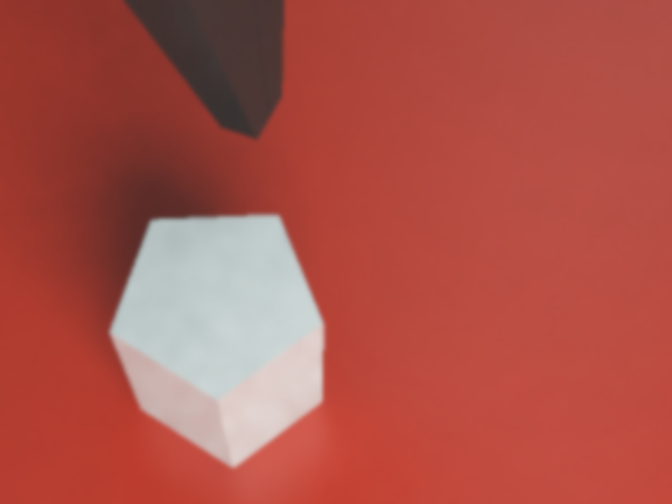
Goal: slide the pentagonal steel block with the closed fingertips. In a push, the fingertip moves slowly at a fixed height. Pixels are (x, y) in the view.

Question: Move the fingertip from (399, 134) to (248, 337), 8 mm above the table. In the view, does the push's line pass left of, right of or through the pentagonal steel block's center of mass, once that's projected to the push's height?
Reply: Through it

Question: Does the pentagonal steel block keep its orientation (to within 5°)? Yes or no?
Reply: Yes
